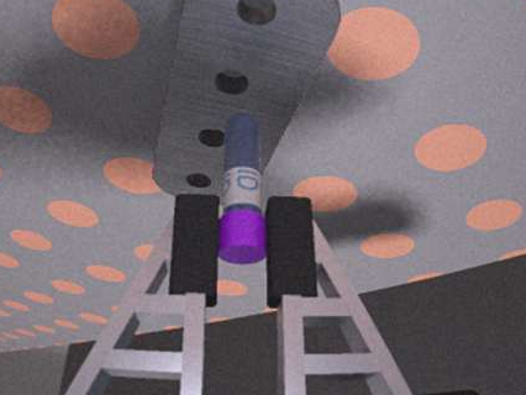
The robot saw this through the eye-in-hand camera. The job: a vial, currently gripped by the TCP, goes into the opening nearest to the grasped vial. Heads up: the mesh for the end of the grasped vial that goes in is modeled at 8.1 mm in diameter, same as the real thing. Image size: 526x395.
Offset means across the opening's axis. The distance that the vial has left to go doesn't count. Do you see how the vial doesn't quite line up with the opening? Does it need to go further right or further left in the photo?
It needs to go further left.
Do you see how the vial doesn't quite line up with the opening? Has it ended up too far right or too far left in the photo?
It's ended up too far right.
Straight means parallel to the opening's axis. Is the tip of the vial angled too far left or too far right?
Too far left
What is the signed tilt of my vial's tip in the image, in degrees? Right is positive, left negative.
-6°
